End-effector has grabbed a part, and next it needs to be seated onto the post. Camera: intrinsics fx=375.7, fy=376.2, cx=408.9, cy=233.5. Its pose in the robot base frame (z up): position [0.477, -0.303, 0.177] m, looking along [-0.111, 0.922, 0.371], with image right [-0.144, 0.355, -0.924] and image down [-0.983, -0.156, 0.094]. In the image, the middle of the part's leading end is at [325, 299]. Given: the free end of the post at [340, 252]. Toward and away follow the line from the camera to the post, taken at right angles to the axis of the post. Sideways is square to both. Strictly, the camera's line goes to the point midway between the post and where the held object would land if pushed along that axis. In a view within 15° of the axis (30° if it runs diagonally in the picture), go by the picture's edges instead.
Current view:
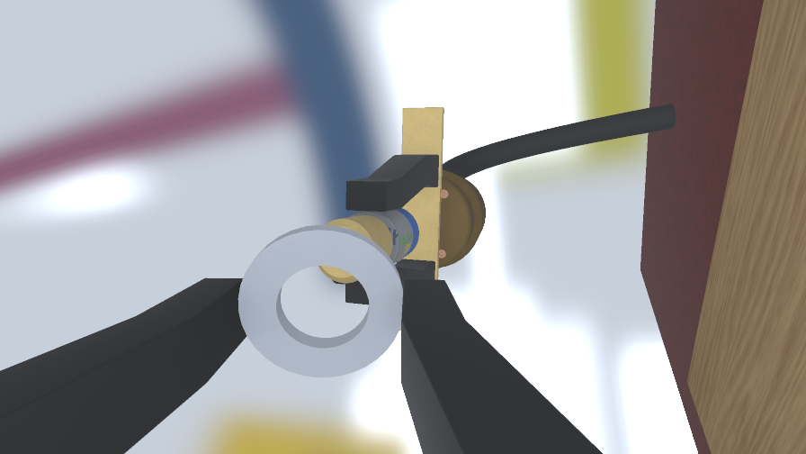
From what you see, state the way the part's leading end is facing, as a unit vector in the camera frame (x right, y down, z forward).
[-0.10, -0.29, 0.95]

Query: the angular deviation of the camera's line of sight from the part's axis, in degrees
27

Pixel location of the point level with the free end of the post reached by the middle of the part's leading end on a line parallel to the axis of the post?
[354, 281]

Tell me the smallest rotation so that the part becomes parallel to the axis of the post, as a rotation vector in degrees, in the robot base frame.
[-17, -2, 13]

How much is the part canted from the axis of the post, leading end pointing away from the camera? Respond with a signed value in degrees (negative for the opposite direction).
+13

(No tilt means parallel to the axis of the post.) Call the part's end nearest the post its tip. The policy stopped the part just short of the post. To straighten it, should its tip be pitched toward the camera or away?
Its tip should be pitched toward the camera.

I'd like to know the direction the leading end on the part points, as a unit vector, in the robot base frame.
[0.19, 0.89, 0.42]

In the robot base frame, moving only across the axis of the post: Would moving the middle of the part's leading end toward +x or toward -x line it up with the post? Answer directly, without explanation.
+x

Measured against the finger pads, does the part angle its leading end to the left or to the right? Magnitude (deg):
6° left

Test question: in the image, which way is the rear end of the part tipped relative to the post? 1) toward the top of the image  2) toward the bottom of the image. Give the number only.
2

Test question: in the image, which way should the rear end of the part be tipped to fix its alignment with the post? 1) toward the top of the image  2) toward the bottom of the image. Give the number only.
1

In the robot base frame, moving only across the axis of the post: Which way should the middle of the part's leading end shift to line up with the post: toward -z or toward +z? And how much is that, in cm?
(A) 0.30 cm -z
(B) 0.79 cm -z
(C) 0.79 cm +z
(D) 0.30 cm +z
D
